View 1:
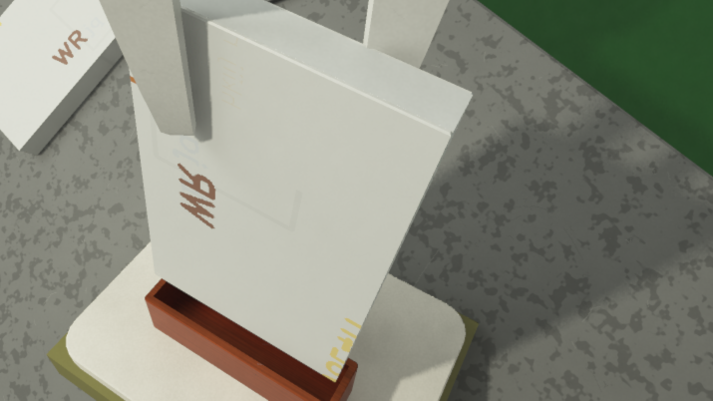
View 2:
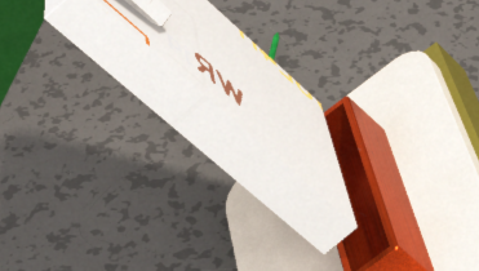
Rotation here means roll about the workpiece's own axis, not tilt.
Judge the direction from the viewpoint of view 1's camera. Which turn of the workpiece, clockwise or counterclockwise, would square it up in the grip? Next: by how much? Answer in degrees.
counterclockwise, 28°
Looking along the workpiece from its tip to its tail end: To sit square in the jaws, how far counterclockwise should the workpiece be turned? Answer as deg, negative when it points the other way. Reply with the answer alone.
-28
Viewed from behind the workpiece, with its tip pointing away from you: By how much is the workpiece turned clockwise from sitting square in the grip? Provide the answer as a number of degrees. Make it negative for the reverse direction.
28
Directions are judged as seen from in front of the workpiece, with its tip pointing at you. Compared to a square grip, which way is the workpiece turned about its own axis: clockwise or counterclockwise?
counterclockwise
